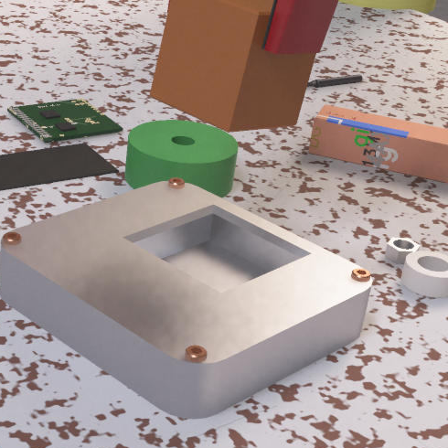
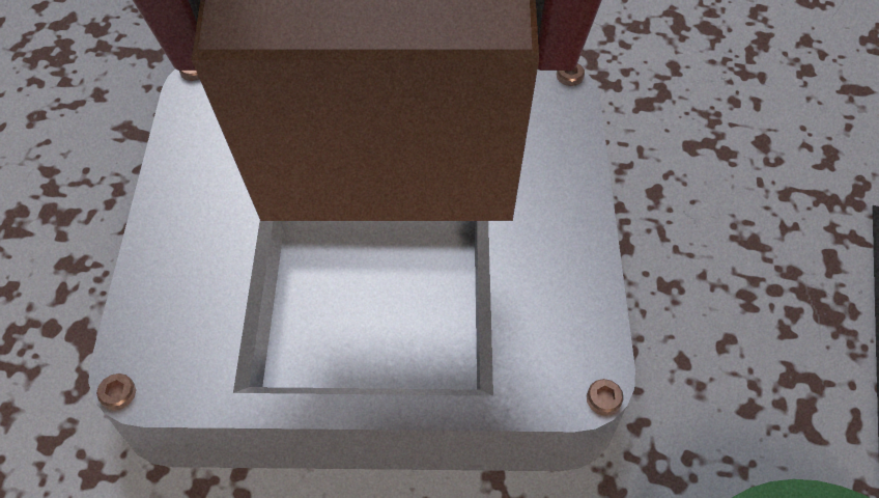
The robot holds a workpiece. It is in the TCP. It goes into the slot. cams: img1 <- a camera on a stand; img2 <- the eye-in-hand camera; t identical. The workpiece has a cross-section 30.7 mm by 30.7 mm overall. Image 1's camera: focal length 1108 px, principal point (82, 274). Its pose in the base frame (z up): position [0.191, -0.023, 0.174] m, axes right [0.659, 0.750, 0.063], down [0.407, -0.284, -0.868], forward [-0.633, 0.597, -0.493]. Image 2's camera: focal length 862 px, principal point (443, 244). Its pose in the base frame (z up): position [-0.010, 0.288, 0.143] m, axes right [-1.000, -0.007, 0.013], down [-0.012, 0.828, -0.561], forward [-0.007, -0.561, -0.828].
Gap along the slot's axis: 41.4 mm
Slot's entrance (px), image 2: (370, 283)
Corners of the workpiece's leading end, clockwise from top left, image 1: (152, 98), (217, 94), (292, 126), (228, 132)
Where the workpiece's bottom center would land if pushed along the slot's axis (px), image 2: (399, 284)
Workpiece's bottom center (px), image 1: (222, 112)

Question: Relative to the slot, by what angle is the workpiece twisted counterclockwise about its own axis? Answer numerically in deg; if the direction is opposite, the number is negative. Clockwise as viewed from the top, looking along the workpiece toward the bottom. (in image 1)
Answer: 0

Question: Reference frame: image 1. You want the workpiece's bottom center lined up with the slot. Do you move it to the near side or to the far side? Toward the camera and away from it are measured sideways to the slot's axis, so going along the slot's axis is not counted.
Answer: Near side

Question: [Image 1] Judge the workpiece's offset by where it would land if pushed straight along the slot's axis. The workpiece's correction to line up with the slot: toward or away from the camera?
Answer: Toward

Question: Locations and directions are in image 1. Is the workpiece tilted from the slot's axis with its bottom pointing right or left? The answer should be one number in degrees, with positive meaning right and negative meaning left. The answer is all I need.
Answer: -6
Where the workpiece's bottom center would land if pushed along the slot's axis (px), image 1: (205, 238)
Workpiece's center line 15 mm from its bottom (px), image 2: (382, 44)
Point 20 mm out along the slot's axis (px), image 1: (225, 185)
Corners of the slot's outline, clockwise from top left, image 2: (274, 195), (477, 198), (480, 384), (247, 381)
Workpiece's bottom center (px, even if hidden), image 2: (390, 117)
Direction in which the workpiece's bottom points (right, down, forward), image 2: [0.00, 0.42, 0.91]
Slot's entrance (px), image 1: (217, 245)
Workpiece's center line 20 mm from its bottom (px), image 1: (239, 44)

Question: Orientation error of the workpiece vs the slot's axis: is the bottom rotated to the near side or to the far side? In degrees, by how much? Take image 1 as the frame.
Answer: 7 degrees to the near side

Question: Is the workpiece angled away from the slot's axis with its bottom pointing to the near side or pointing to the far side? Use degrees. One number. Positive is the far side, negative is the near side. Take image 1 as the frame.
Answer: -7
